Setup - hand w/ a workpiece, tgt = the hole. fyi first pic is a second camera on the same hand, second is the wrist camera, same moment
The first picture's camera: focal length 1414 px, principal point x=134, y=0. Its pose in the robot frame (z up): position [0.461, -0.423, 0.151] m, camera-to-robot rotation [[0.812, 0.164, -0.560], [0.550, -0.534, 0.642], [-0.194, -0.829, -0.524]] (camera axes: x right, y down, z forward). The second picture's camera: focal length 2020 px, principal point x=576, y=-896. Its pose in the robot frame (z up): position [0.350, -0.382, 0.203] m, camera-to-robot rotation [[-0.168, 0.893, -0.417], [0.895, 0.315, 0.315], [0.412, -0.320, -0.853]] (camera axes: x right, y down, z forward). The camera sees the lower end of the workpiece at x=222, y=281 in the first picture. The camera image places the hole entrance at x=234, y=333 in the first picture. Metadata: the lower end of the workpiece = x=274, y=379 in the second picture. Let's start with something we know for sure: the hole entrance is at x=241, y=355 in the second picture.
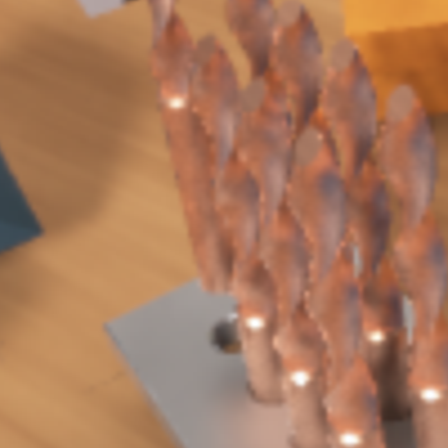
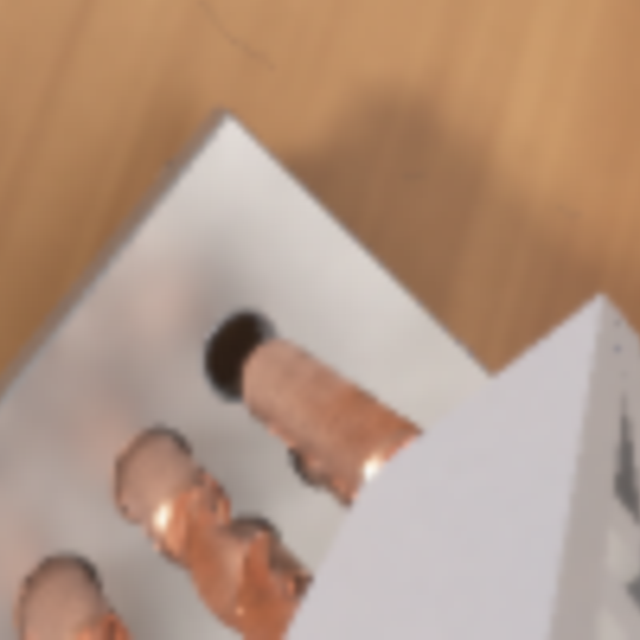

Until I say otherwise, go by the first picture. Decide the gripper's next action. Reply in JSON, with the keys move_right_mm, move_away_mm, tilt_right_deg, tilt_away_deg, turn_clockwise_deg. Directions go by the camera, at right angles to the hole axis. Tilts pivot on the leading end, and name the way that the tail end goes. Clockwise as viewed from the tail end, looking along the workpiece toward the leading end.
{"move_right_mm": -0.1, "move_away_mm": -0.1, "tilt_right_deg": 0, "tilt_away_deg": 0, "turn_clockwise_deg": 0}
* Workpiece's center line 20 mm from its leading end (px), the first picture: x=195, y=158
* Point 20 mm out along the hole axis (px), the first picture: x=208, y=217
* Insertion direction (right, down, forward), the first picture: [0.19, 0.83, 0.52]
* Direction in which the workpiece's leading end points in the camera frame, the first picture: [0.19, 0.83, 0.52]
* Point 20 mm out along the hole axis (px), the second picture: x=315, y=411
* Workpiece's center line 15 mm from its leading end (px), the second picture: x=335, y=424
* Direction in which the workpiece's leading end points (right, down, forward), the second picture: [-0.41, 0.32, 0.85]
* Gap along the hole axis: 9.2 mm
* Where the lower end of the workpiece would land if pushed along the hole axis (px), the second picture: x=242, y=355
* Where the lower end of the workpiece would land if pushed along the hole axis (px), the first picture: x=234, y=333
